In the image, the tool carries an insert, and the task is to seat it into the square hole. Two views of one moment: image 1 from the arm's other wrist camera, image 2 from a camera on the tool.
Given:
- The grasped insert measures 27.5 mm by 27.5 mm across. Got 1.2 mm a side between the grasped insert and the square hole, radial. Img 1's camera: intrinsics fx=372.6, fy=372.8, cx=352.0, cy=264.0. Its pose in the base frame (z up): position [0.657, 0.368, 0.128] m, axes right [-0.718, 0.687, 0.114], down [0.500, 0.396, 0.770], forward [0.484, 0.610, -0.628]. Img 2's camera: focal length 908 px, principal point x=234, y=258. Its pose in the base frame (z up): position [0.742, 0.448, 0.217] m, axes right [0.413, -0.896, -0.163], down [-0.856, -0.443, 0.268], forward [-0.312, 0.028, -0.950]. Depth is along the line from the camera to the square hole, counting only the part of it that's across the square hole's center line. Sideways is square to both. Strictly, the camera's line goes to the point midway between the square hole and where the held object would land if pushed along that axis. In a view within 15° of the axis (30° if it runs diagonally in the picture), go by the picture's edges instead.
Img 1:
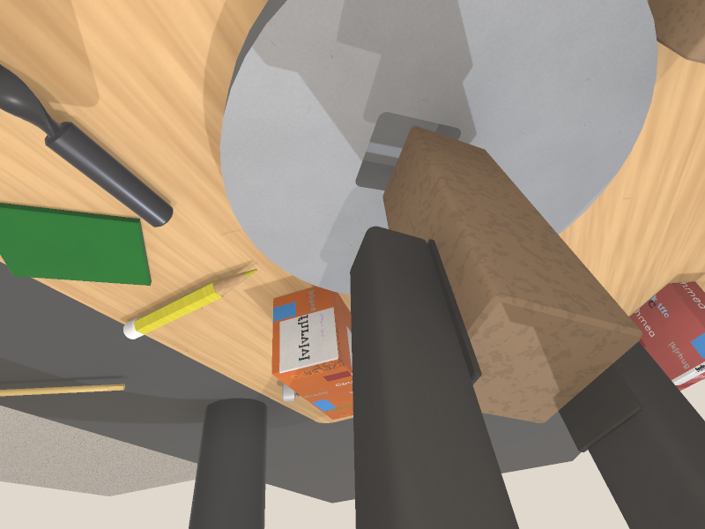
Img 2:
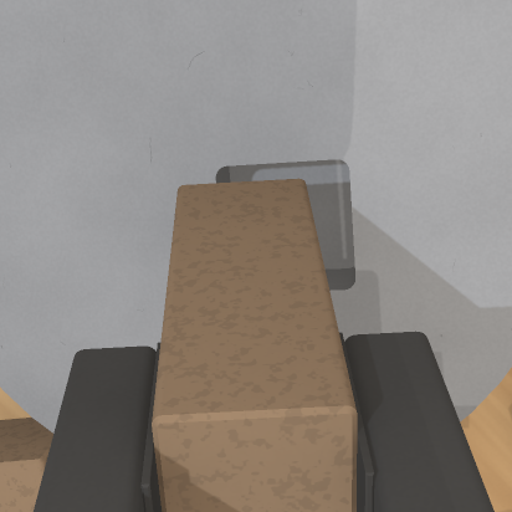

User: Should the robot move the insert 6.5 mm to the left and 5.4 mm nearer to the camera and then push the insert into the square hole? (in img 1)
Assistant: Not yet. Tilt the insert's back end 15° further from the camera, pivoting on its leading end. Roll it 3° anticlockwise, as seen from its back end. Then make that move, and guide it straight in.
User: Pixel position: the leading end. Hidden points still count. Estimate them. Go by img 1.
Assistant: x=432, y=174
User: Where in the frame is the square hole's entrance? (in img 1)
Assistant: x=406, y=158
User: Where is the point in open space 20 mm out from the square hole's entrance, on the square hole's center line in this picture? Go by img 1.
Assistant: x=418, y=196
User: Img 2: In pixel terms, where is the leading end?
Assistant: x=244, y=238
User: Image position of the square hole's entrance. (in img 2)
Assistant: x=285, y=228
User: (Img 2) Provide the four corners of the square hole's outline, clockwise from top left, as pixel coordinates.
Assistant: x=214, y=166, x=348, y=158, x=356, y=289, x=226, y=294
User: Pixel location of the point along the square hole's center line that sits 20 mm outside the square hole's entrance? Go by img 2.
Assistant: x=275, y=251
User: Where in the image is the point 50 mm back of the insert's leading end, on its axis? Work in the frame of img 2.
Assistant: x=251, y=364
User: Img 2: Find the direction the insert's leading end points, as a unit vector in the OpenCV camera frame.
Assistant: [-0.01, -0.45, 0.89]
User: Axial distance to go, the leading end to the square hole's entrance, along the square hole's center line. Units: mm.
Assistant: 7.0 mm
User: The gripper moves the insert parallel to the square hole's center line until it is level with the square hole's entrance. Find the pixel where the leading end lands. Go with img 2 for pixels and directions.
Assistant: x=249, y=230
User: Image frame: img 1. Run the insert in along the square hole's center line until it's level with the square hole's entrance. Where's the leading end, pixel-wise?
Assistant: x=427, y=162
